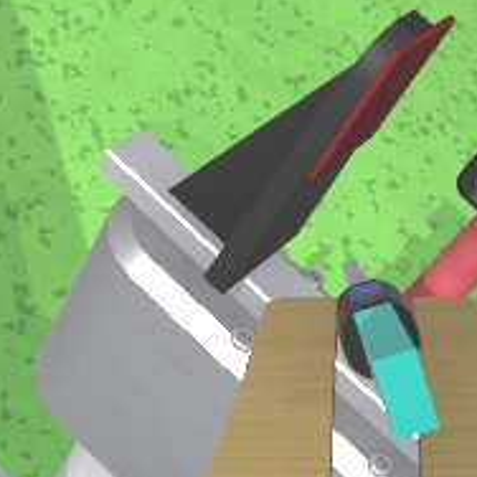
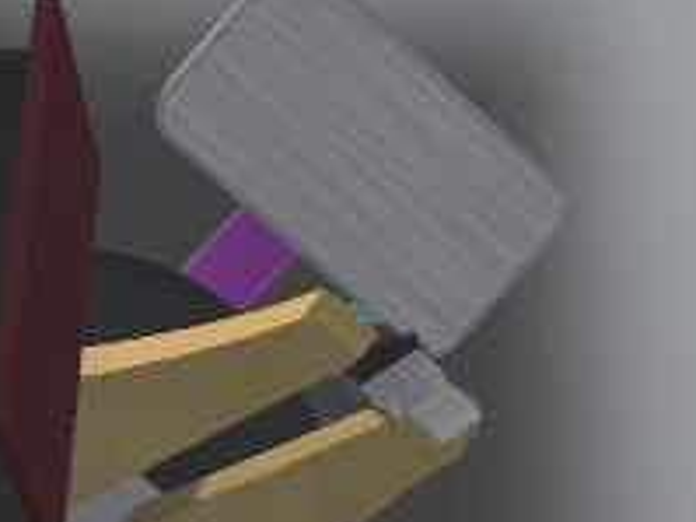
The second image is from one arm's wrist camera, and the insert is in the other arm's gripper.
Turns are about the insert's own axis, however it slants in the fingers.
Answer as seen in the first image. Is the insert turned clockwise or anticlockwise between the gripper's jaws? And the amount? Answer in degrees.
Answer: 16.7 degrees anticlockwise
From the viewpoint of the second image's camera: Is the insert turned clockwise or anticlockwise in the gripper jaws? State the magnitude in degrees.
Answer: 16.7 degrees clockwise
